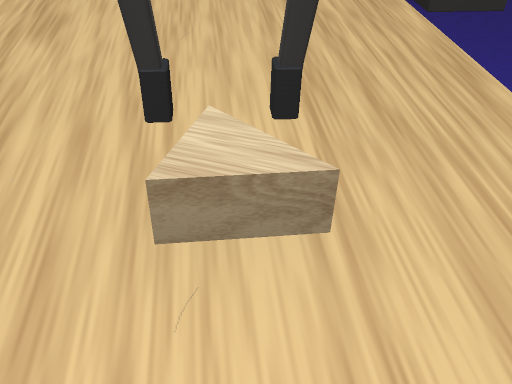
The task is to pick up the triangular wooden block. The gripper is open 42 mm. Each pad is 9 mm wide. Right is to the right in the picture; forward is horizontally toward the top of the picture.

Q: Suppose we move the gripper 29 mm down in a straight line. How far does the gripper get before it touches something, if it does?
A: All the way
